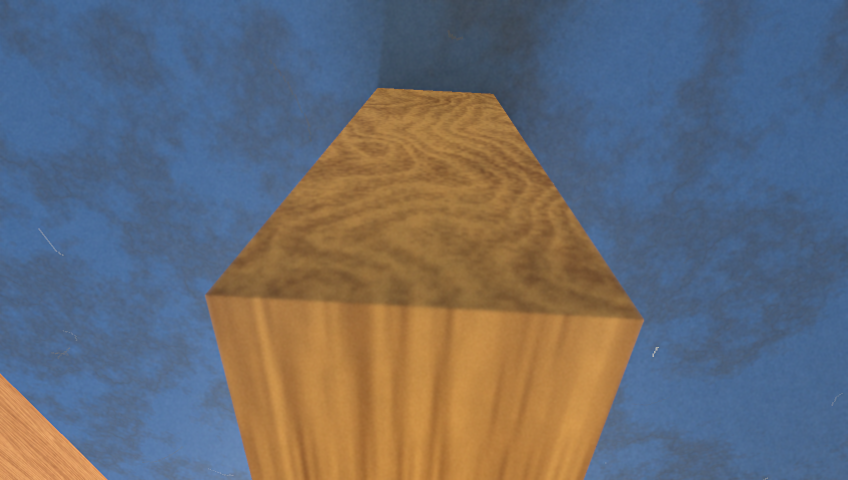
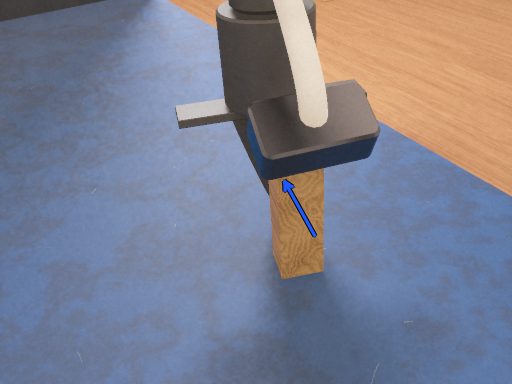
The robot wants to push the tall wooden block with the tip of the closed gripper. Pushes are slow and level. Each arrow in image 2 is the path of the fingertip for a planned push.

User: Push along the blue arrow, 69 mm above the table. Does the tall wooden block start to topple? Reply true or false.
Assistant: true
